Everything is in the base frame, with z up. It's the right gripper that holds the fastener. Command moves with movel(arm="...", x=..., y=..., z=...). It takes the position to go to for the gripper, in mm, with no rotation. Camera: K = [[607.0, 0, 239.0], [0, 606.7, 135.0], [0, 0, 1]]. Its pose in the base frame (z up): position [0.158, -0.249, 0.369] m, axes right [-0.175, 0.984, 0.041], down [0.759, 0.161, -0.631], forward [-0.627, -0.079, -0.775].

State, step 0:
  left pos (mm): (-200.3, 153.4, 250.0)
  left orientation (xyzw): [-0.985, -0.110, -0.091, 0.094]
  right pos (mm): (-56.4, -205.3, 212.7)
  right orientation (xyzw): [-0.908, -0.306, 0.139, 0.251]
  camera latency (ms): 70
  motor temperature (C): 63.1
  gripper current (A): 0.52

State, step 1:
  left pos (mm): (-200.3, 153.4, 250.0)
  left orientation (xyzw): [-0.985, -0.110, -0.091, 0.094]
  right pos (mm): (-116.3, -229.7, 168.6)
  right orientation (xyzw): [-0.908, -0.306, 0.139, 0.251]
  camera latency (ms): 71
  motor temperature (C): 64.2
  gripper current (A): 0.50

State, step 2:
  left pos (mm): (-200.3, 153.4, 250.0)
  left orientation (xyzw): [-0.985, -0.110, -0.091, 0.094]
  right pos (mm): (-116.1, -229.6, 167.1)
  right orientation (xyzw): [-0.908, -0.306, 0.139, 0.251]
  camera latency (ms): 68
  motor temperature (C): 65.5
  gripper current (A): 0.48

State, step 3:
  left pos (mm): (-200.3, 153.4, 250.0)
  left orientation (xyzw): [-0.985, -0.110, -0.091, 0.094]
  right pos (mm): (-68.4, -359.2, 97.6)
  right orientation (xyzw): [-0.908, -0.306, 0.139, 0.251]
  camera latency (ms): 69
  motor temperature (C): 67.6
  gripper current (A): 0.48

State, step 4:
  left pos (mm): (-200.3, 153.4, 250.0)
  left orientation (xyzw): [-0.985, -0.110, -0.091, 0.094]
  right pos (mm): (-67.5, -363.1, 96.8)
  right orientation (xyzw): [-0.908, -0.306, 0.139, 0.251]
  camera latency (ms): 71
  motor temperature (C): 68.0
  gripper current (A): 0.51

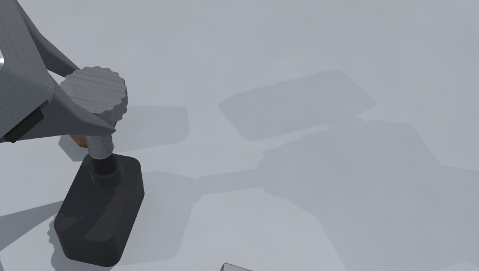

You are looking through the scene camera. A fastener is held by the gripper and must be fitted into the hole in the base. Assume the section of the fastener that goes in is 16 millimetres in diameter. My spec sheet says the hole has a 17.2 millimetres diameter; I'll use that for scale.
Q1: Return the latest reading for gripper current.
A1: 0.51 A
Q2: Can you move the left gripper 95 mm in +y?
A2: movel(arm="left", x=-200.3, y=248.4, z=250.0)
